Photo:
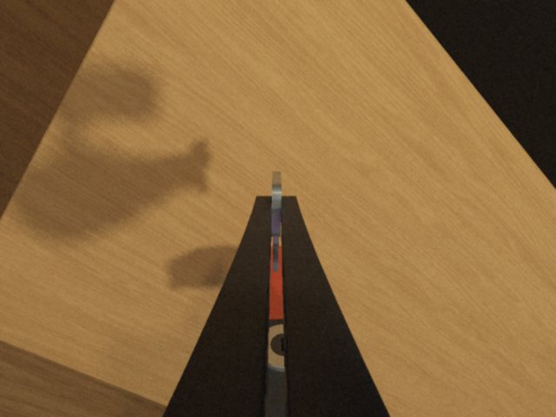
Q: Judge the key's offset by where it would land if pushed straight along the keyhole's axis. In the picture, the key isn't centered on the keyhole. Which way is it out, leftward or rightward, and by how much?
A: Leftward, 4.4 mm

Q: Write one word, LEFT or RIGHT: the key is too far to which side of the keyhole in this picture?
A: LEFT

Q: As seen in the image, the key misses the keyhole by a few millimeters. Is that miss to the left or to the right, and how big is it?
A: To the left, 4.4 mm

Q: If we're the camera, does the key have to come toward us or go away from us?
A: away from us

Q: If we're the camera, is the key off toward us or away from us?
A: toward us

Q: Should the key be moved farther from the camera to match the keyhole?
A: Yes
